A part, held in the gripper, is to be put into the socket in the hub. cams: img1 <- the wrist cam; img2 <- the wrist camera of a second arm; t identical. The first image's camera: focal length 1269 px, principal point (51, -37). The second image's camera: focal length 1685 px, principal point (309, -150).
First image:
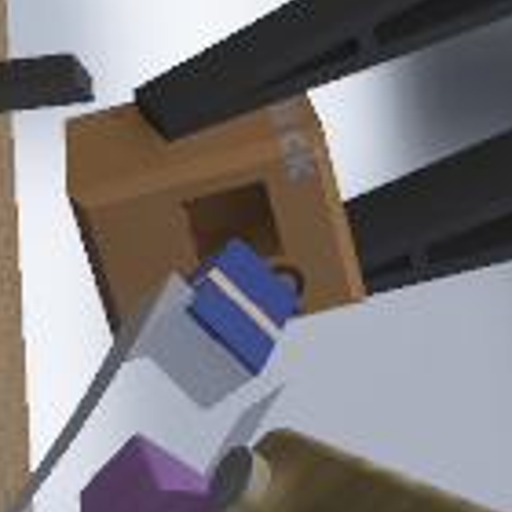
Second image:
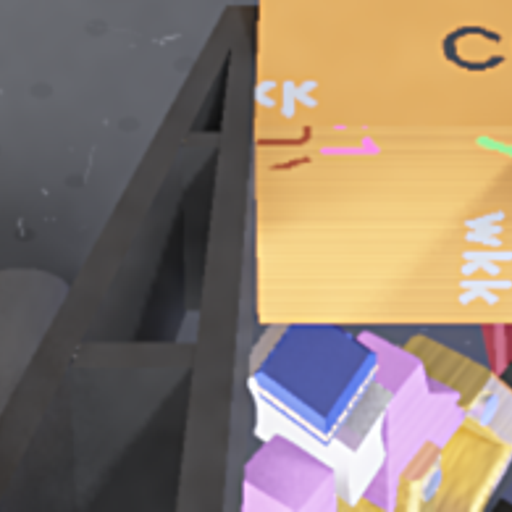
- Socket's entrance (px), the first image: (233, 228)
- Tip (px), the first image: (242, 283)
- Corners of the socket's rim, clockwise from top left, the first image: (181, 201), (264, 179), (284, 254), (202, 275)
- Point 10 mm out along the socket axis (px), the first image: (244, 268)
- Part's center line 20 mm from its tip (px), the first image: (172, 403)
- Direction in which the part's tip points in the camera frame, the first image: [0.46, -0.39, 0.80]
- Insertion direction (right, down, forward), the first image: [0.00, -0.28, 0.96]
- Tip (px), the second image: (315, 362)
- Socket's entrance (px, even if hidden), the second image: (361, 225)
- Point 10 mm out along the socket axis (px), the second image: (360, 296)
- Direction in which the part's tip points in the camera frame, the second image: [-0.02, -0.48, -0.88]
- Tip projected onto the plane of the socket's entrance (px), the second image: (316, 221)
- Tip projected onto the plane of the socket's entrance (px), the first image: (219, 198)
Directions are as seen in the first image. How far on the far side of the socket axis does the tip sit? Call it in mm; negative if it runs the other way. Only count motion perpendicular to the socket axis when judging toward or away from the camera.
-5
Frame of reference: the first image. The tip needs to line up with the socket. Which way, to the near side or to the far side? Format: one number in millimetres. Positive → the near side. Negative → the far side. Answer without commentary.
-5
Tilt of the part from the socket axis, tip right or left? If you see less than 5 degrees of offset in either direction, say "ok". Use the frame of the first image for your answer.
Right
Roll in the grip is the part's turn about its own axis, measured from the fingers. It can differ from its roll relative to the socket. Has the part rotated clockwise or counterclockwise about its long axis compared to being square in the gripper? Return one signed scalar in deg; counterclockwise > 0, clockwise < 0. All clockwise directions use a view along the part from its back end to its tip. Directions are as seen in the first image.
-3
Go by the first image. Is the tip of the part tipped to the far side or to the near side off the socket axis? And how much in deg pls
Near side, 1 degree
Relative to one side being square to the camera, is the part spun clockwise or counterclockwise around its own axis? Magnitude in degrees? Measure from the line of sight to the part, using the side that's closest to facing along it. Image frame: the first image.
Clockwise, 16 degrees
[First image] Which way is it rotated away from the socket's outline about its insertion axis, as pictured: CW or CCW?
CCW
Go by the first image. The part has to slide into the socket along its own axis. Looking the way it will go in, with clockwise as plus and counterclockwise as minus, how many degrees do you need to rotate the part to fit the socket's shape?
+36°
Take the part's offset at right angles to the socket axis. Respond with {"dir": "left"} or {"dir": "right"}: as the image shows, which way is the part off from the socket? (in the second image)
{"dir": "left"}
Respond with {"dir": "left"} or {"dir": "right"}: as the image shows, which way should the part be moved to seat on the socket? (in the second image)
{"dir": "right"}
